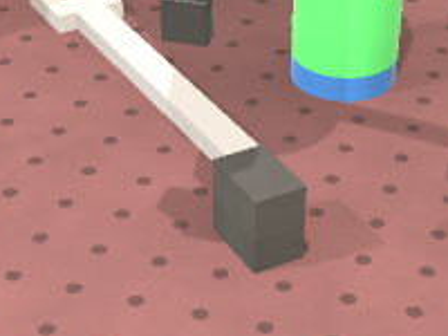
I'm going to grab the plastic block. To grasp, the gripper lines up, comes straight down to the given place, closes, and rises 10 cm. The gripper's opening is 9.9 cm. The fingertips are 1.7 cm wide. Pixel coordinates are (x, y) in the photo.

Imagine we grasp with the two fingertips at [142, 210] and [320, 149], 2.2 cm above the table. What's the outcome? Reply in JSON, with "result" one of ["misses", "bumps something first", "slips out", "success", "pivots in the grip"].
{"result": "success"}
